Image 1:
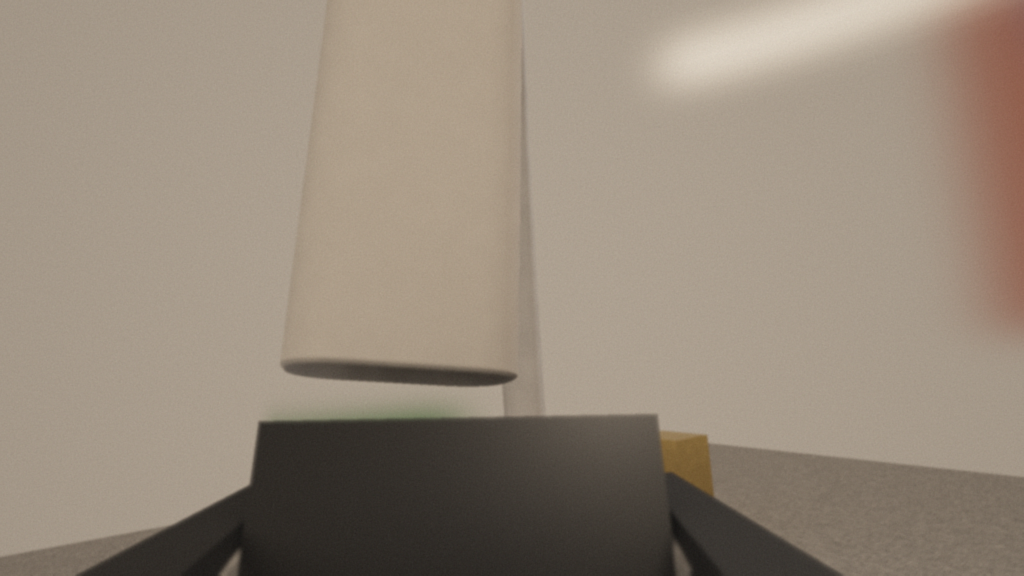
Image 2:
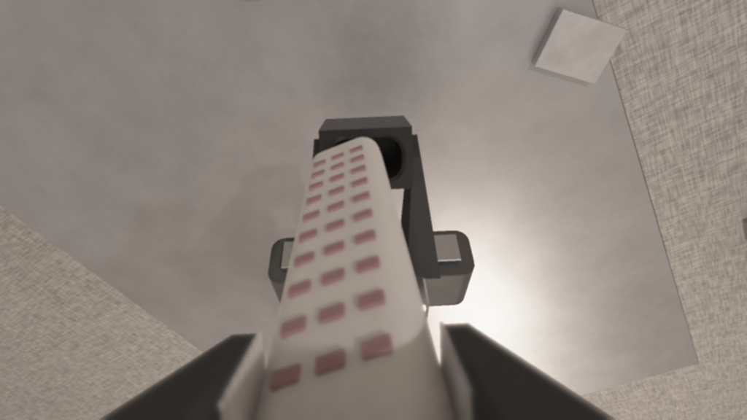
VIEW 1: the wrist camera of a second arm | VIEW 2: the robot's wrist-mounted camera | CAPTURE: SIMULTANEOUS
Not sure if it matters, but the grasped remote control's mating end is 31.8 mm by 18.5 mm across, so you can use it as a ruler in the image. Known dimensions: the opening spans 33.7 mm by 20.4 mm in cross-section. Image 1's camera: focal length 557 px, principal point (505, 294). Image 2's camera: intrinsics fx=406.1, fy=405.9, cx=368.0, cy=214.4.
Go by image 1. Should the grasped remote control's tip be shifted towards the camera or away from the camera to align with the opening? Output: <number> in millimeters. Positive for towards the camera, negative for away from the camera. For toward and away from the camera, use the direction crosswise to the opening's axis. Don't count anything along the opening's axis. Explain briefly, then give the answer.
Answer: Image 1: tip at (402, 376), opening at (466, 435)
Image 2: tip at (346, 163), opening at (366, 160)
Let g be the gap along the axis, d the offset away from image 1's camera, and s the offset to the right in image 1
s ≈ -8.9 mm
In image 1 it looks 8.1 mm out along the axis: 0.99 g - 0.13 d - 0.01 s = 8.1
In image 2 it looks 1.0 mm out along the axis: 0.22 g - 0.97 d - 0.11 s = 1.0
Solving: g = 8.3 mm, d = 1.9 mm
Answer: 1.9

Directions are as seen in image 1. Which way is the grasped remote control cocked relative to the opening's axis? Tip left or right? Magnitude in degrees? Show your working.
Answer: Tip at (402, 376)
50 mm back along its center line: (423, 70)
If it were straight, that would be at (416, 90)
The difference has a component of 7.4 px right
At about 6.04 px/mm, that's 7.4 / 6.04 = 1.2 mm
Its rear end leans asin(1.2 / 50) = 1° that way, so its tip points left
Answer: left, 1 degree

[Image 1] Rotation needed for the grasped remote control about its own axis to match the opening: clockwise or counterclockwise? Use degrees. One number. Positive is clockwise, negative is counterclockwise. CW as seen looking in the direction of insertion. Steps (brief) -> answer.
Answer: Across its tip, its midline runs from (283, 368) to (507, 382)
Matched to the opening, that would run from (291, 374) to (513, 378)
So it's rolled about 19° counterclockwise
Answer: 19

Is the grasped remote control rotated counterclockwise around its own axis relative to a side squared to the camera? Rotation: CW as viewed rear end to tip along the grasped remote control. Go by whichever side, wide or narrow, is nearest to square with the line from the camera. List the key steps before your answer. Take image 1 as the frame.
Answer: Across its tip, its midline runs from (283, 368) to (507, 382)
Square to the camera, that would run from (285, 371) to (511, 380)
So it's rolled about 9° counterclockwise
Answer: yes

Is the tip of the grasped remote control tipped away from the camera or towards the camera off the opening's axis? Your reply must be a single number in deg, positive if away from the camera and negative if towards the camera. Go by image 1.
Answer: 6

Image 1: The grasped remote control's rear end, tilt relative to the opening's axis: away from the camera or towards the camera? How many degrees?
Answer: towards, 6 degrees

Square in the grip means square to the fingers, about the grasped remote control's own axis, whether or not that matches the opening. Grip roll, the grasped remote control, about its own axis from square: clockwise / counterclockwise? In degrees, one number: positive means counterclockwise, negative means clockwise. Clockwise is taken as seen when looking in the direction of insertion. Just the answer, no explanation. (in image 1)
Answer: 18
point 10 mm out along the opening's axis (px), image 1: (467, 362)
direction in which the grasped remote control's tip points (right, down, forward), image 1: [-0.02, 0.96, -0.28]
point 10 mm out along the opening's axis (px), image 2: (366, 165)
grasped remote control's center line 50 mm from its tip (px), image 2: (347, 211)
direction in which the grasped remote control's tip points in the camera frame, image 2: [-0.06, -0.44, 0.90]
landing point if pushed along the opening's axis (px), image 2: (347, 159)
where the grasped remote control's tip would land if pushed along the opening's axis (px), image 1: (399, 437)
